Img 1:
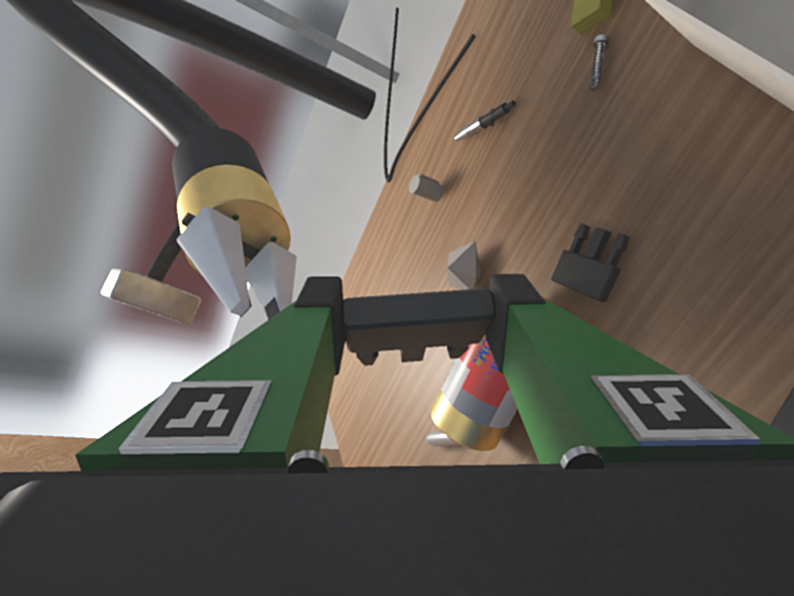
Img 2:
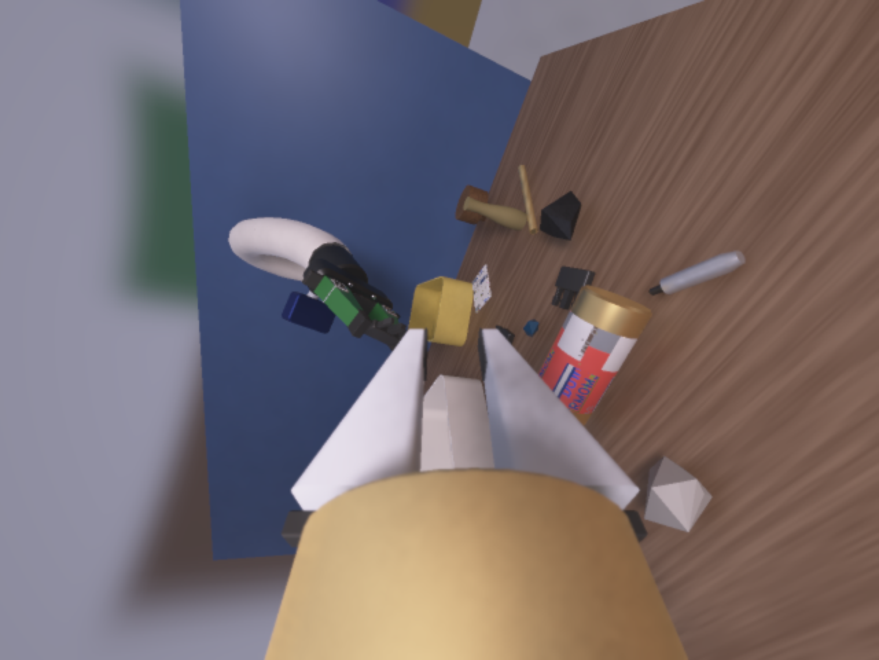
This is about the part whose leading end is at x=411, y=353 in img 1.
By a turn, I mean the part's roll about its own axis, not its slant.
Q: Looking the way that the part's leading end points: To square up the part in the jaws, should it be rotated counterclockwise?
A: no

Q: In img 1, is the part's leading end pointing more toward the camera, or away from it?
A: away
